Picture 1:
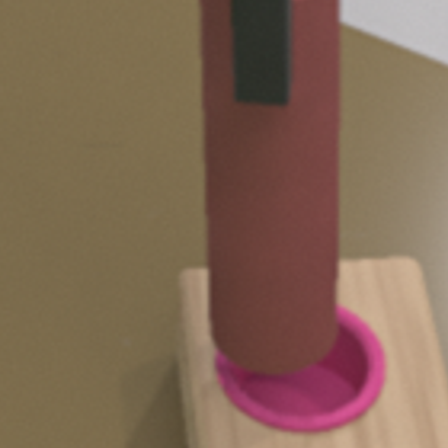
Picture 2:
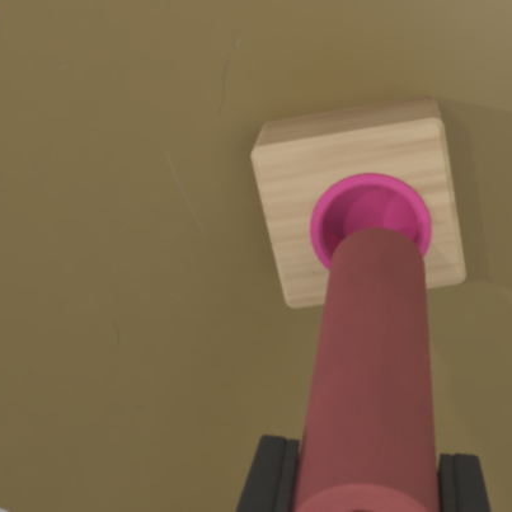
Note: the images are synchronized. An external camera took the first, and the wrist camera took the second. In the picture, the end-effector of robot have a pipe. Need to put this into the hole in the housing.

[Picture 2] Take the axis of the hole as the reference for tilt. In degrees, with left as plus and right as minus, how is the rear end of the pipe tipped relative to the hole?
+2°
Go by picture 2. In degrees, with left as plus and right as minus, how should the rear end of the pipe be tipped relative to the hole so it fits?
-2°
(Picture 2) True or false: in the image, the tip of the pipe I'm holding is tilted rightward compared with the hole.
True
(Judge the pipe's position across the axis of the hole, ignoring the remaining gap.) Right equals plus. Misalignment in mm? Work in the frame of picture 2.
2 mm
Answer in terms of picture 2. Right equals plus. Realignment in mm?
-2 mm
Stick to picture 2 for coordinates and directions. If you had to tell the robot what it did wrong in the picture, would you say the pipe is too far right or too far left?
I'd say it's too far right.
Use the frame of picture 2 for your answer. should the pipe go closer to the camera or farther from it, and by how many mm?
closer to the camera, 6 mm
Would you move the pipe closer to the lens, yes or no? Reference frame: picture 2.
Yes
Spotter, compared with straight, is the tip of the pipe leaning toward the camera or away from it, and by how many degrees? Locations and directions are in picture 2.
Toward the camera, 2°
